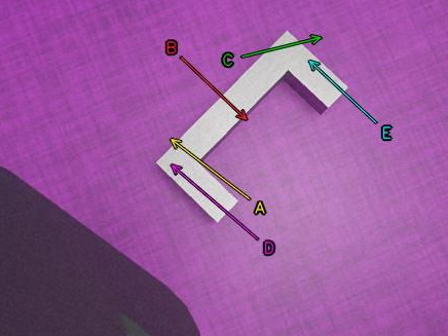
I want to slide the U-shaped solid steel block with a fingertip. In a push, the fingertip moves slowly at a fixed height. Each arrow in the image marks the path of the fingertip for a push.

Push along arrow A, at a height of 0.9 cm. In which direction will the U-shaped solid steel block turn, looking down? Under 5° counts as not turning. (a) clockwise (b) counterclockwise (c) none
a

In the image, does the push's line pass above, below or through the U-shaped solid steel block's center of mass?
Below it

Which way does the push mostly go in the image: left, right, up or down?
left

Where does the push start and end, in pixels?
From (249, 199) to (171, 139)
